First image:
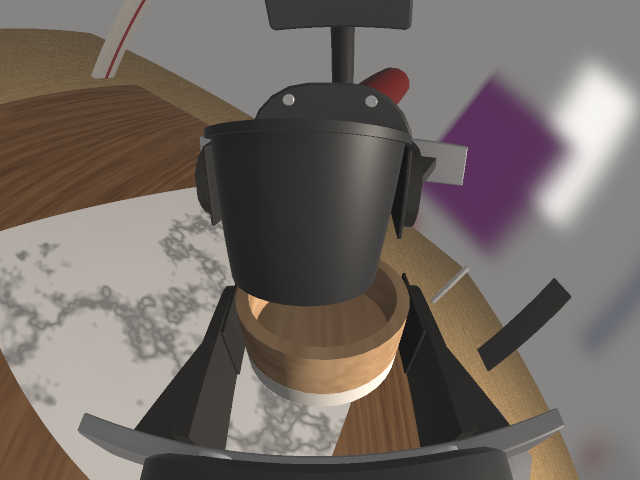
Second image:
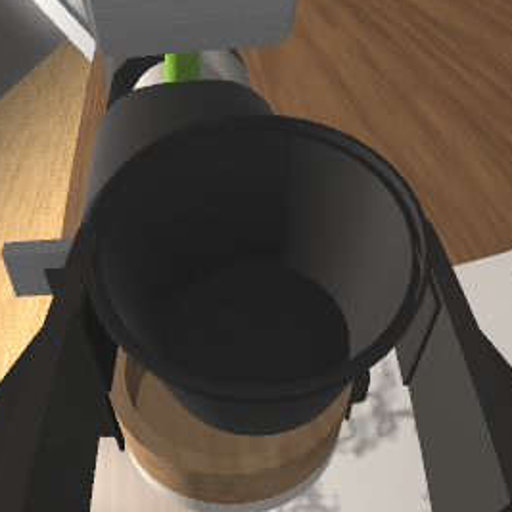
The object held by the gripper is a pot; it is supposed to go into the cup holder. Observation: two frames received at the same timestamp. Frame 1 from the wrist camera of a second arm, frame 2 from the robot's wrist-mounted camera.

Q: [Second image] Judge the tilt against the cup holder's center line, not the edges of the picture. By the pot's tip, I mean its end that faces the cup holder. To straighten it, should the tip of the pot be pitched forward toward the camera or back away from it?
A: The tip should be pitched forward toward the camera.
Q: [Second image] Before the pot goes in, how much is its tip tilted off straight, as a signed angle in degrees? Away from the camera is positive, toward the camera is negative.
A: +12.4°
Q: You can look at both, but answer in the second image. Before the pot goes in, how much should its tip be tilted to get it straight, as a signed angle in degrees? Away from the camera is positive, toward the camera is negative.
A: -12.4°
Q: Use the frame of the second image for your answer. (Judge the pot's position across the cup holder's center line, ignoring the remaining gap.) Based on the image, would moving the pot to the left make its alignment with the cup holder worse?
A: No
